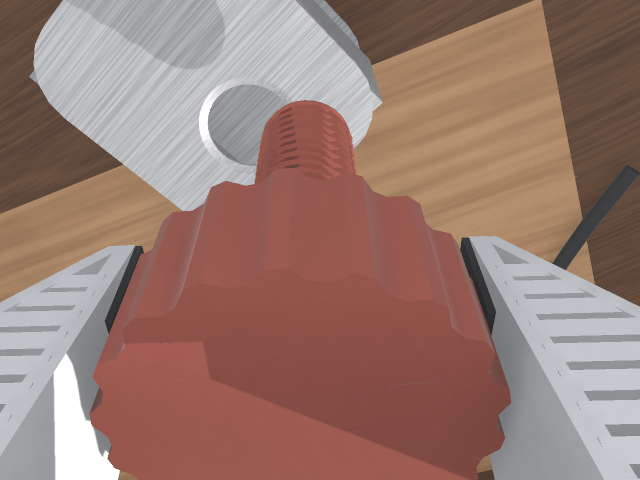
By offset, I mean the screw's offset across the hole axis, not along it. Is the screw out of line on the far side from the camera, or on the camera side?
On the camera side, 6 mm.

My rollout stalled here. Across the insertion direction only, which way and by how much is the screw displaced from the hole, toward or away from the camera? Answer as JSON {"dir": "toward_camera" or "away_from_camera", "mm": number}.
{"dir": "toward_camera", "mm": 6}

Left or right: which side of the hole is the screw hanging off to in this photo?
right

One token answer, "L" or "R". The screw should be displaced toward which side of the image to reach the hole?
L

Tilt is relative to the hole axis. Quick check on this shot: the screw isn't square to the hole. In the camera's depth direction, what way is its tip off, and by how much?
Toward the camera, 3.3°

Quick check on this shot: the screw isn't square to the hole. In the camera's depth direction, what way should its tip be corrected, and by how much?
Away from the camera, 3.3°

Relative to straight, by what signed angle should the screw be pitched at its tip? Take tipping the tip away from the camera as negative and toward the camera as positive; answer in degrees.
-3.3°
